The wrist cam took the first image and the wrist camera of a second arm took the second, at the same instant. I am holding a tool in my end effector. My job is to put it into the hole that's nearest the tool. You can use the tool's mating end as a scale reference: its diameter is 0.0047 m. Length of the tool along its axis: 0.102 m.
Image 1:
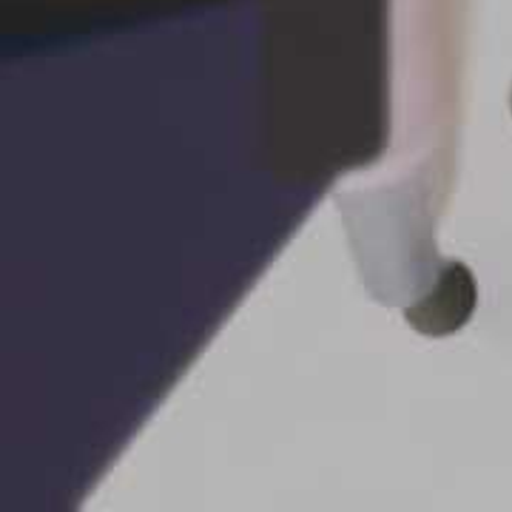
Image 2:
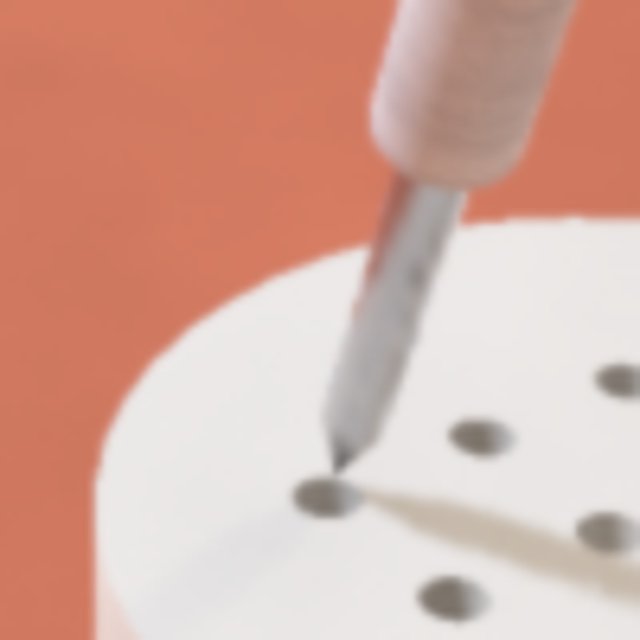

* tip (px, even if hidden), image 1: (407, 296)
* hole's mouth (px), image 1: (438, 296)
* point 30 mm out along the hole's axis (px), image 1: (172, 336)
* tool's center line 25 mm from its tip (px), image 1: (379, 187)
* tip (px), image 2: (337, 469)
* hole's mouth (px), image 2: (327, 497)
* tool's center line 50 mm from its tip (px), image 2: (479, 27)
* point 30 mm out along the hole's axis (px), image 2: (351, 110)
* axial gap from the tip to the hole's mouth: 1.6 mm
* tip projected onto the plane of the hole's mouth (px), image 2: (336, 489)
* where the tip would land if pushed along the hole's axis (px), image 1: (419, 295)
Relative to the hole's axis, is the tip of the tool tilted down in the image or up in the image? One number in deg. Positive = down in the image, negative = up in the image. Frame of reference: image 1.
13.6
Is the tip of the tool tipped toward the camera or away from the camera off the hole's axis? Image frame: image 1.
away
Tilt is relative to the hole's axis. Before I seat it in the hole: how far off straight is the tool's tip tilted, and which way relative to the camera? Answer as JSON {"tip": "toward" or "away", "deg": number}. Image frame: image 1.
{"tip": "away", "deg": 23.2}
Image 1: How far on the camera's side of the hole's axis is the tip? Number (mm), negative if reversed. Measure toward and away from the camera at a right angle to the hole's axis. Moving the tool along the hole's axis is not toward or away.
-1.2
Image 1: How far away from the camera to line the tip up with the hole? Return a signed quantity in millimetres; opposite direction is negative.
-1.2
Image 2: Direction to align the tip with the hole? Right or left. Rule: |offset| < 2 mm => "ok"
ok
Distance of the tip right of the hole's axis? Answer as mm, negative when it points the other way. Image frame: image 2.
0.6
